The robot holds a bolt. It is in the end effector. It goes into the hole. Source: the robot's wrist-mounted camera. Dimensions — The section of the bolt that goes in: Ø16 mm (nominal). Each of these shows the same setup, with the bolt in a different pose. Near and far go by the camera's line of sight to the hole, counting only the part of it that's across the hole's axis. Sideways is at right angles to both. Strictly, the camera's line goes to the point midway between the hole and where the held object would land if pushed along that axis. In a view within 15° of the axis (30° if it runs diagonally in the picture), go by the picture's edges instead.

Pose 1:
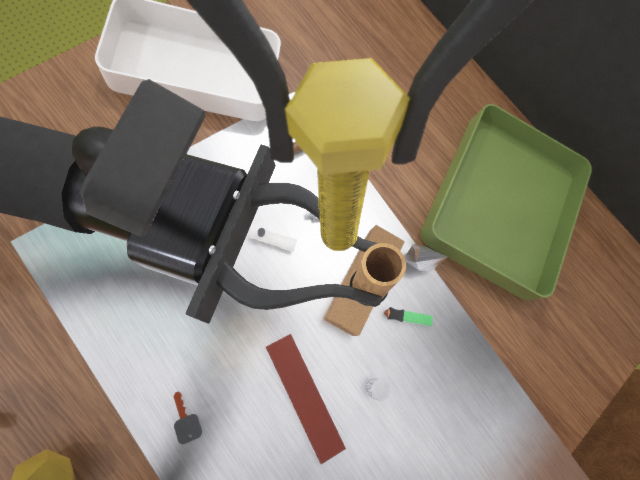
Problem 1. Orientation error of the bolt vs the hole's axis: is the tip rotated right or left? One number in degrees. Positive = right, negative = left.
+3
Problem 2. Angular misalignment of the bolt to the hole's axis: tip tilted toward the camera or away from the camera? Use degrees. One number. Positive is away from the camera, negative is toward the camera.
-2
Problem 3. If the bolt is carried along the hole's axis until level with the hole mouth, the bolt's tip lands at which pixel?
[335, 251]
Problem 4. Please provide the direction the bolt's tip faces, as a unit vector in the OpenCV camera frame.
[0.02, 0.34, 0.94]

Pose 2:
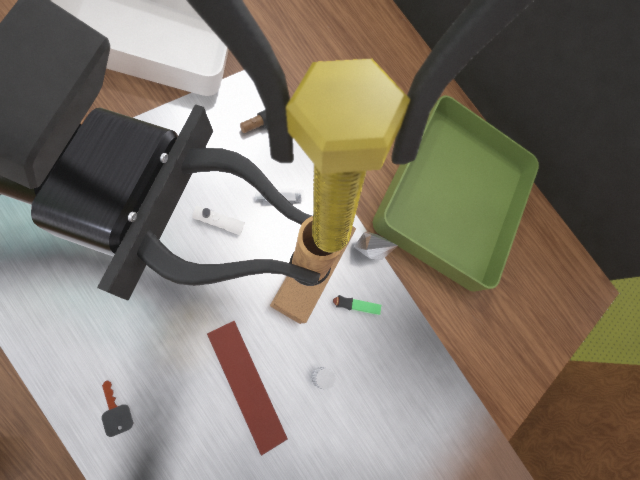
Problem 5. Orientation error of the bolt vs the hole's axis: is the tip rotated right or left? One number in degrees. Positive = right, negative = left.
+7
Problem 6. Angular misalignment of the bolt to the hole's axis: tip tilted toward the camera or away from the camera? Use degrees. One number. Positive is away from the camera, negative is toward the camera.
-1
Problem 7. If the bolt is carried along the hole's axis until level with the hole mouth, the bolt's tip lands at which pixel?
[328, 241]
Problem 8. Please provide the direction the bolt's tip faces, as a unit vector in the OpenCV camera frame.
[-0.02, 0.35, 0.94]

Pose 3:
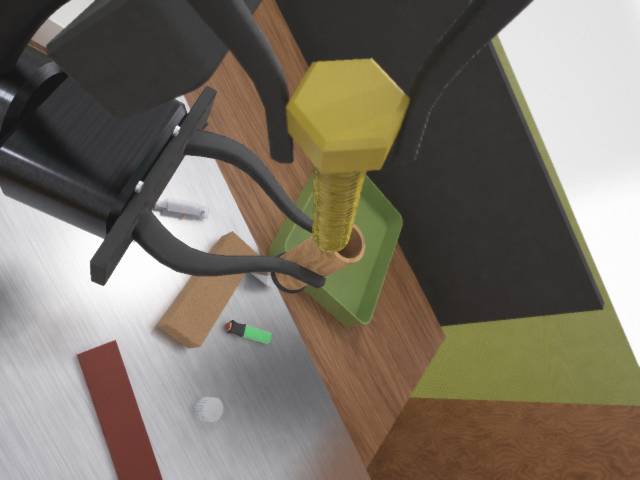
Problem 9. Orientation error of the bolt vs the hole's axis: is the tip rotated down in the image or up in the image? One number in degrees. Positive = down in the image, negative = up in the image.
+16
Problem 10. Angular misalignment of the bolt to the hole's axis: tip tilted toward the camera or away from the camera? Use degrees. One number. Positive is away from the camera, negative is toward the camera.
+27
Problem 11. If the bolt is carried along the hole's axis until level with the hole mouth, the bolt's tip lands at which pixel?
[320, 242]
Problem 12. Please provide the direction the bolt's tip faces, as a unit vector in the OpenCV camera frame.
[-0.02, 0.35, 0.94]
